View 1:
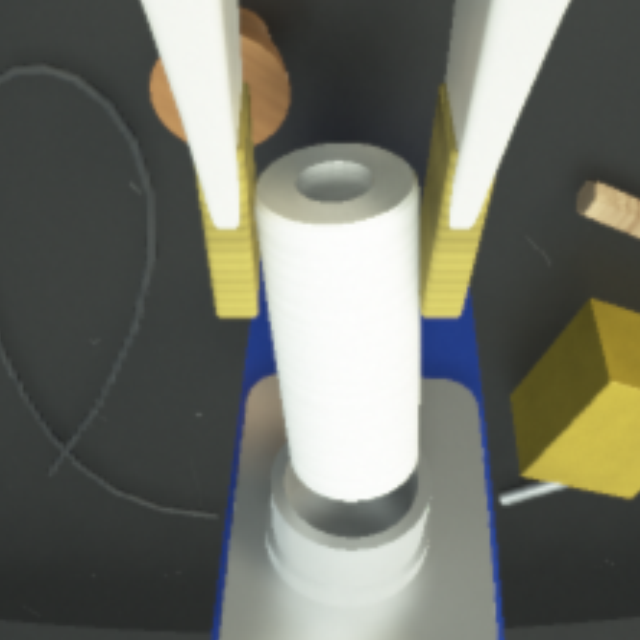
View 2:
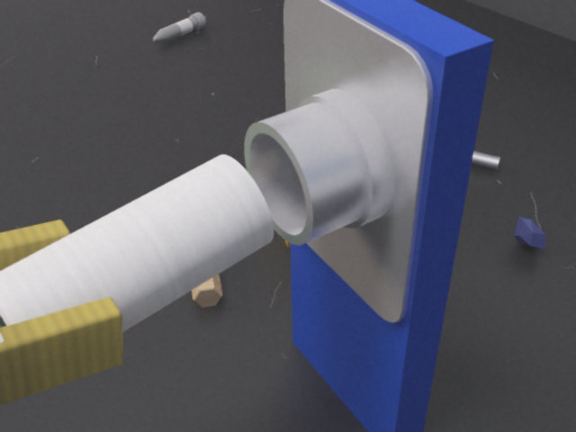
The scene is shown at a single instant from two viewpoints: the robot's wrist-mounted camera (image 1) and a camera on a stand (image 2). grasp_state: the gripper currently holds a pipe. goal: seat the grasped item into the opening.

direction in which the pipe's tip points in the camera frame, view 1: [0.08, 0.78, 0.62]
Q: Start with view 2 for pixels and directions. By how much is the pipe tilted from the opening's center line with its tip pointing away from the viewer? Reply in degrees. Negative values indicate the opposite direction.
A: 0
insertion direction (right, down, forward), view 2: [0.84, -0.35, 0.41]
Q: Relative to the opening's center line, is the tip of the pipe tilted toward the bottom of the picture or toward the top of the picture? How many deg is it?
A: up, 8°
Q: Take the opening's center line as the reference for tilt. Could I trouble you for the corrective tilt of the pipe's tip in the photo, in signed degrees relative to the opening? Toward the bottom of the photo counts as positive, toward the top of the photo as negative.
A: +8°
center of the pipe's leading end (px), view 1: (354, 449)
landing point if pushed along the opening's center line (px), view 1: (352, 476)
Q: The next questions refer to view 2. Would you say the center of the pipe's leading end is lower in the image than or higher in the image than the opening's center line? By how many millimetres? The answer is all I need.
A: lower, 1 mm
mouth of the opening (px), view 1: (351, 479)
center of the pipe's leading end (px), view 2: (243, 200)
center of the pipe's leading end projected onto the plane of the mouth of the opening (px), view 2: (276, 187)
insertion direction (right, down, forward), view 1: [0.00, 0.72, 0.70]
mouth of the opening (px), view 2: (276, 184)
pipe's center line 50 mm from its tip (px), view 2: (87, 289)
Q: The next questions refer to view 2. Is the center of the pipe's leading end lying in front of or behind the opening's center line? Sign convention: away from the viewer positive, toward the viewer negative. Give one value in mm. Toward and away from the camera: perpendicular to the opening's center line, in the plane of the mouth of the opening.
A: +1
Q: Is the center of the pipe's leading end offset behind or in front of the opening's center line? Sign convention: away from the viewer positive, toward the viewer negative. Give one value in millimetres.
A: +1
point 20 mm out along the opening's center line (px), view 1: (355, 430)
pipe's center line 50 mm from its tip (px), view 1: (342, 276)
